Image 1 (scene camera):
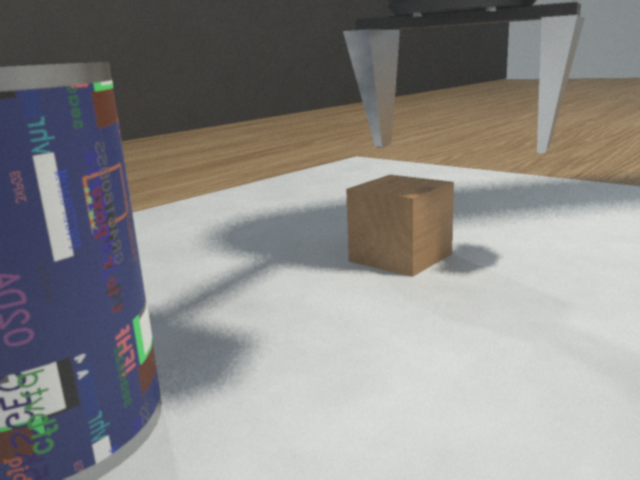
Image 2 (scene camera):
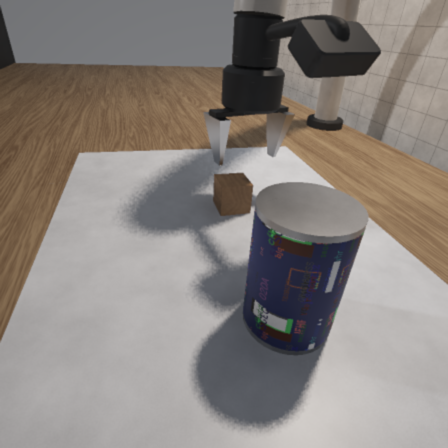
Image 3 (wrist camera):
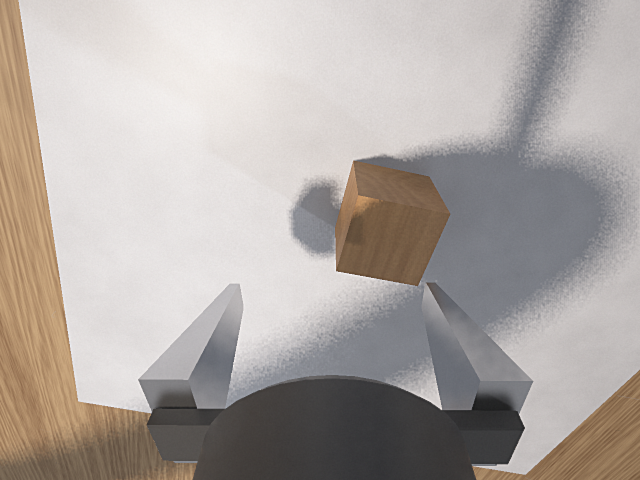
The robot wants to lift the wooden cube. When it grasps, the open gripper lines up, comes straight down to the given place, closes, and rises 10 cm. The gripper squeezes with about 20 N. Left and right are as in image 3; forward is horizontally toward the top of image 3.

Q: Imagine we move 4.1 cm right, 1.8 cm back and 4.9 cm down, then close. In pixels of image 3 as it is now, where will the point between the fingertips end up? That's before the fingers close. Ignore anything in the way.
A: (402, 263)

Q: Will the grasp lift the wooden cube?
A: No

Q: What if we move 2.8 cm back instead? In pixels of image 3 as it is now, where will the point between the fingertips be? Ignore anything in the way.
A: (330, 340)

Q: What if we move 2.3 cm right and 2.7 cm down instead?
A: (377, 258)

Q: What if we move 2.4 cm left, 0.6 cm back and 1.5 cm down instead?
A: (281, 282)

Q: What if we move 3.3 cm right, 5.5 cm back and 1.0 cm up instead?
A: (397, 396)

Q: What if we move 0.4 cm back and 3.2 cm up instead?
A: (332, 360)

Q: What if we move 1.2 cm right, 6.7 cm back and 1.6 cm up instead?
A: (353, 419)

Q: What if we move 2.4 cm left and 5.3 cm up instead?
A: (257, 402)

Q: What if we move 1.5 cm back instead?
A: (331, 320)
